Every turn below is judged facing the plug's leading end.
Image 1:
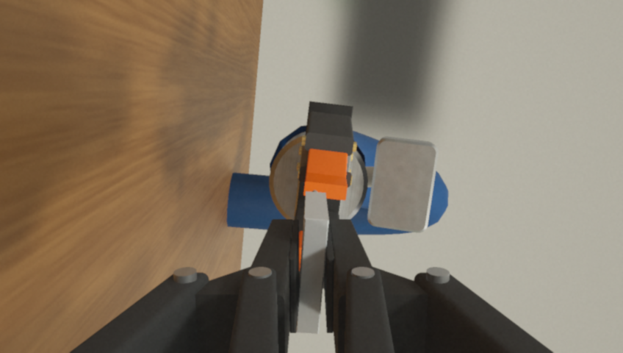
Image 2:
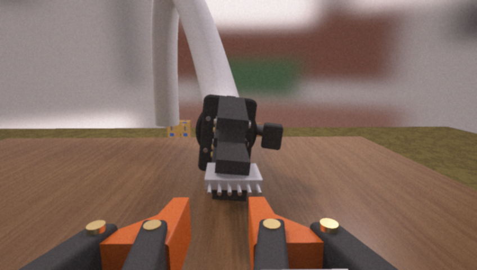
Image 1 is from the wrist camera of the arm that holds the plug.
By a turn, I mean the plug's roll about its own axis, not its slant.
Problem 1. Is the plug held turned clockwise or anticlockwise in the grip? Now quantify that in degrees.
anticlockwise, 4 deg
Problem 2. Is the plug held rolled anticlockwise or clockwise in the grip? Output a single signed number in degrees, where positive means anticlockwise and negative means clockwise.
4
